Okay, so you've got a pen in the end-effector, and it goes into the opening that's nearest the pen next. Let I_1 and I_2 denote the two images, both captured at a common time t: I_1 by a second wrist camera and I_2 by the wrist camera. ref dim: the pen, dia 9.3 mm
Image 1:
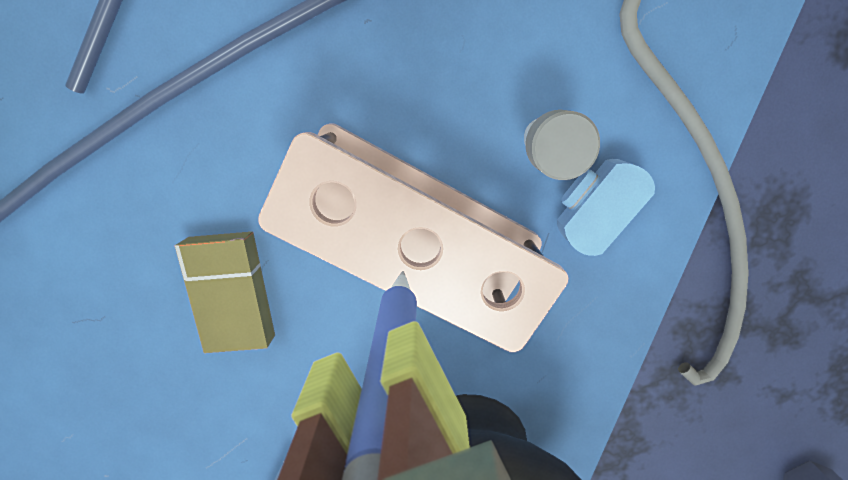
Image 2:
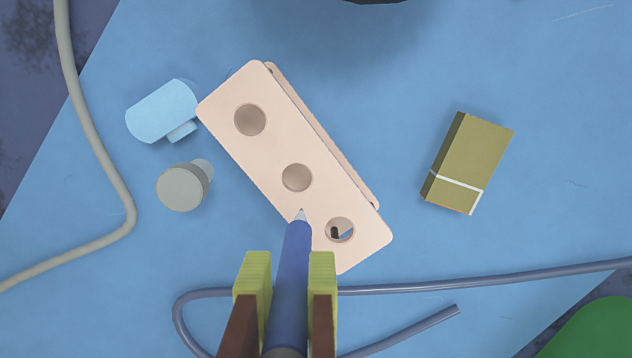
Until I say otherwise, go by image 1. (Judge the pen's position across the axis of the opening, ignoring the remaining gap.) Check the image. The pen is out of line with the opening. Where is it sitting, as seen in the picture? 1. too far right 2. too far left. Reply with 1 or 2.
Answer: 2
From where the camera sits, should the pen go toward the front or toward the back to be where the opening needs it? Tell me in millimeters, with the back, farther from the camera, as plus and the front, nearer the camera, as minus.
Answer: +2 mm
